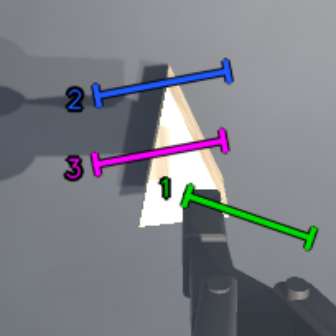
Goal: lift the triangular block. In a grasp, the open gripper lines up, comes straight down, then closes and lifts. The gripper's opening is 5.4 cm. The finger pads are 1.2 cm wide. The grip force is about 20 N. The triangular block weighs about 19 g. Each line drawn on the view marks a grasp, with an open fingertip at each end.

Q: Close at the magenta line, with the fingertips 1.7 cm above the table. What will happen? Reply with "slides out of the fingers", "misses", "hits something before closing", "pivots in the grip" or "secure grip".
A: secure grip
